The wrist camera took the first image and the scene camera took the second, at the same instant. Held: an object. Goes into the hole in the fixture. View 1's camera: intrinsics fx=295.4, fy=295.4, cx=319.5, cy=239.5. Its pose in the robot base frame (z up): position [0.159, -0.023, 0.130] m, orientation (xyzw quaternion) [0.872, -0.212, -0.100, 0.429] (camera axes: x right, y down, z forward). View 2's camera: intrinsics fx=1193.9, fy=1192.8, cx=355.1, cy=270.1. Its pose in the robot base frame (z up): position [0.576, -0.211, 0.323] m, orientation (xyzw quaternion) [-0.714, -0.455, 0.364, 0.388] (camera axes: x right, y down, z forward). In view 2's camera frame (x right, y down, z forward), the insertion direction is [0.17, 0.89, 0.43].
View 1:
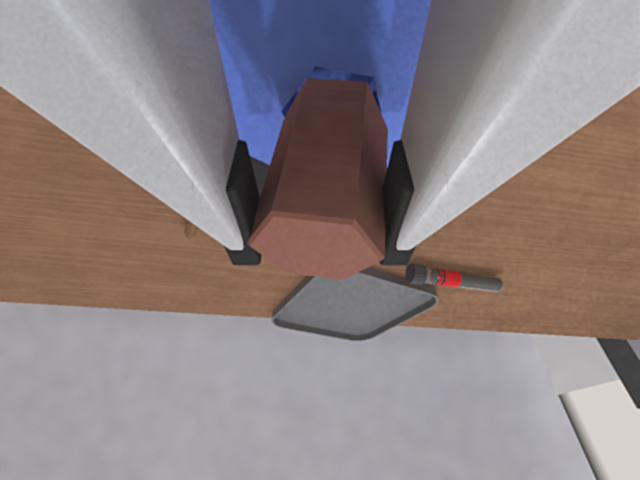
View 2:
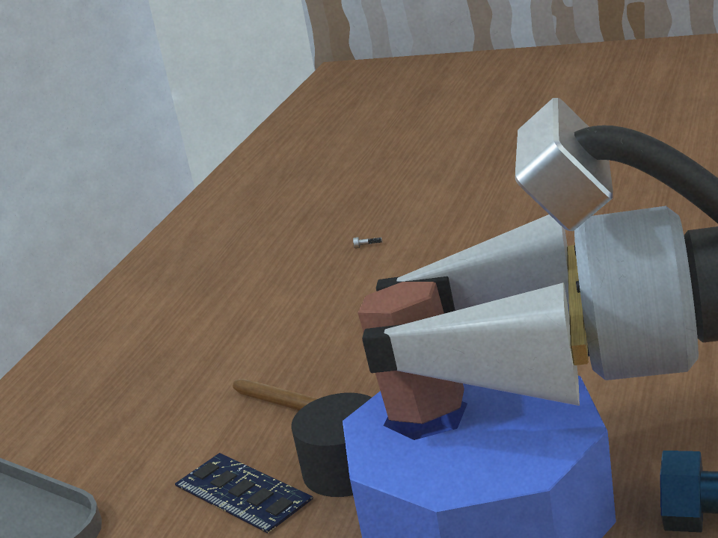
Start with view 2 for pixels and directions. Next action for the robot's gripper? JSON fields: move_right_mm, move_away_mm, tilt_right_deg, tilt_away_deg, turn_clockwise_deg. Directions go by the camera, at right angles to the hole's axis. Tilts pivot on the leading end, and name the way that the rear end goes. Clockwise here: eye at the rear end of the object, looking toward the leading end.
{"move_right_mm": -1.4, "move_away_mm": 0.4, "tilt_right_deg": 6, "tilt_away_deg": -9, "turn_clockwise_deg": 10}
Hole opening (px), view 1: (334, 119)
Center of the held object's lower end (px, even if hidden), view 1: (335, 122)
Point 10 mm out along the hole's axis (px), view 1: (335, 134)
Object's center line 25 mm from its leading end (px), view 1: (327, 173)
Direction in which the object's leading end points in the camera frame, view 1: [0.13, -0.85, 0.50]
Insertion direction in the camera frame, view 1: [-0.01, -0.79, 0.61]
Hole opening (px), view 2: (425, 414)
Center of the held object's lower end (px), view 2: (427, 406)
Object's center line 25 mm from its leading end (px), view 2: (413, 356)
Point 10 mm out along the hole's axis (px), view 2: (422, 396)
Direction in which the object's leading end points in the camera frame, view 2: [0.27, 0.92, 0.28]
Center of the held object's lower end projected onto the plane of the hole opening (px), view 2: (428, 414)
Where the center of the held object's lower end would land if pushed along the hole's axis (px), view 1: (334, 115)

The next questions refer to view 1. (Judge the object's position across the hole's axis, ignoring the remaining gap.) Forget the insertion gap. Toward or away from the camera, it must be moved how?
Away from the camera

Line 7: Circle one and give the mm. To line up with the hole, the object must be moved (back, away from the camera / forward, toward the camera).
Back, away from the camera, 1 mm
